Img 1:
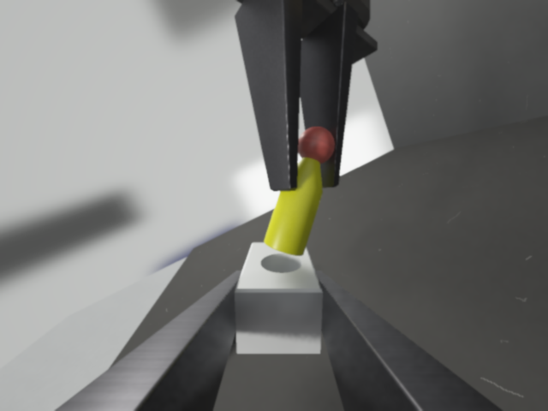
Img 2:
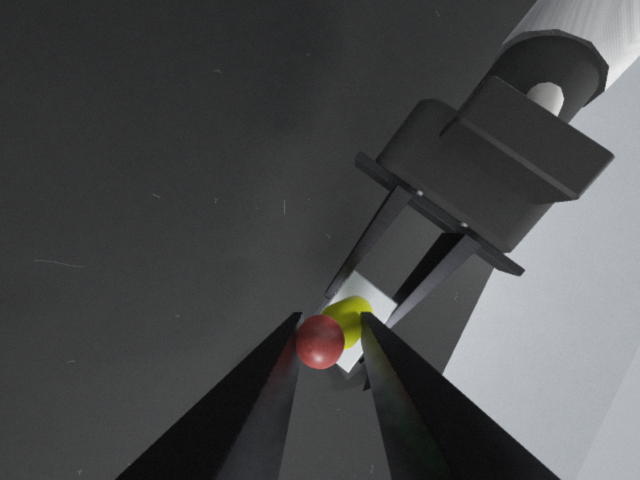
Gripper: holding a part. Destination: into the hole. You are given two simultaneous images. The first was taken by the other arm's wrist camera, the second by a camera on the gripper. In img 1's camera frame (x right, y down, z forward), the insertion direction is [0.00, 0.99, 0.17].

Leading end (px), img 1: [283, 248]
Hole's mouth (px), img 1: [281, 262]
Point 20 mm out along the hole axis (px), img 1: [281, 228]
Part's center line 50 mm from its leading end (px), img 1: [311, 160]
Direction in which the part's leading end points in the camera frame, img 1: [-0.30, 0.95, -0.03]
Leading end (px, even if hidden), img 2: [356, 313]
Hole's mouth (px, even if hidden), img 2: [351, 316]
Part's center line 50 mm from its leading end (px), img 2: [327, 334]
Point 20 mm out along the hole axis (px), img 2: [354, 324]
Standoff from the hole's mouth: 0.0103 m
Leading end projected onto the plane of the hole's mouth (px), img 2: [354, 309]
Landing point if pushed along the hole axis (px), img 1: [283, 266]
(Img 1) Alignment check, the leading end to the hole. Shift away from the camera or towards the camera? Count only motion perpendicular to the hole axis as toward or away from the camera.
Away
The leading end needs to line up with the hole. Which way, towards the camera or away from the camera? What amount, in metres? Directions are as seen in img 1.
Away, 0.0048 m
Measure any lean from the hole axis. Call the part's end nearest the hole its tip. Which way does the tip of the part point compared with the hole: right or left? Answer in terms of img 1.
Left
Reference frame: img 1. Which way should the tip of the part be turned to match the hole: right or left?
Right
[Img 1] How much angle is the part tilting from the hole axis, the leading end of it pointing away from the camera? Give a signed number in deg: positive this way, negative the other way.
-11
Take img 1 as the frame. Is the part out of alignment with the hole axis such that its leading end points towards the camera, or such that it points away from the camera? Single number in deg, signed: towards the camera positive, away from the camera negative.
11
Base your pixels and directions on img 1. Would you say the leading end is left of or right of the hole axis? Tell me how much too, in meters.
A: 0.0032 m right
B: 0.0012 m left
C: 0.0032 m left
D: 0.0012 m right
D
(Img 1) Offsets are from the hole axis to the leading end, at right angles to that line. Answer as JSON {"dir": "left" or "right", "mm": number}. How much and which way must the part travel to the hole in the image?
{"dir": "left", "mm": 1.2}
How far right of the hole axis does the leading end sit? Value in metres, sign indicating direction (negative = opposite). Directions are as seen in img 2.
0.0021
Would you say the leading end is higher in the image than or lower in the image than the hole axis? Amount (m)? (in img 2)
Higher, 0.0044 m
